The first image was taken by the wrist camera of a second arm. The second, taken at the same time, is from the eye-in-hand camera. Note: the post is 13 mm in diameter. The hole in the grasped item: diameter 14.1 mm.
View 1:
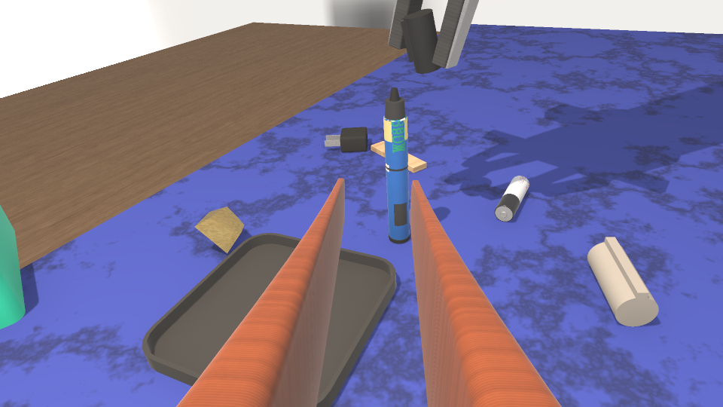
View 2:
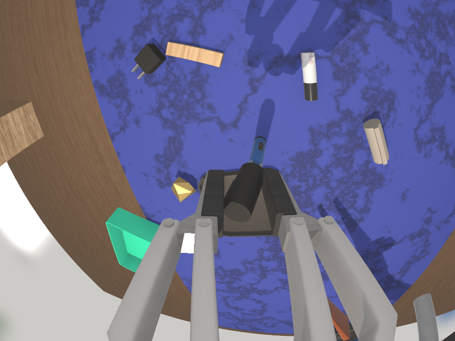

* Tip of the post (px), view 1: [394, 88]
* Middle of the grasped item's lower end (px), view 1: [428, 68]
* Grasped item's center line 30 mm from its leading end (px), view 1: [419, 21]
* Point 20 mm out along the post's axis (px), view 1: [393, 54]
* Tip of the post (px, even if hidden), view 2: [245, 204]
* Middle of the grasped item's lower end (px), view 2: [252, 172]
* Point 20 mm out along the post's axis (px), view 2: [241, 222]
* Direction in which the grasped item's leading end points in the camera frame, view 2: [0.35, -0.63, 0.69]
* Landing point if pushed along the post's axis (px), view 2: [253, 169]
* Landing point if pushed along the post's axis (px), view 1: [428, 74]
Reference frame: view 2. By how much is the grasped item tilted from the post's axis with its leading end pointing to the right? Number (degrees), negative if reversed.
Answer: 7
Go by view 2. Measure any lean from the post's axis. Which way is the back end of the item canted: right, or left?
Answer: It's canted left.
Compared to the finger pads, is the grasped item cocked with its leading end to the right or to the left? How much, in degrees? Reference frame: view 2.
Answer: Right, 21°
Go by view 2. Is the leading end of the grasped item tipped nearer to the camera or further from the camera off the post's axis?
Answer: Nearer
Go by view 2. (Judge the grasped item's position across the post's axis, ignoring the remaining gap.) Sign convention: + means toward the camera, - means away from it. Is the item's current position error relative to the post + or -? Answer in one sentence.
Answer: The error is +.
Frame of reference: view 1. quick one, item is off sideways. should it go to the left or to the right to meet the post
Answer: to the left
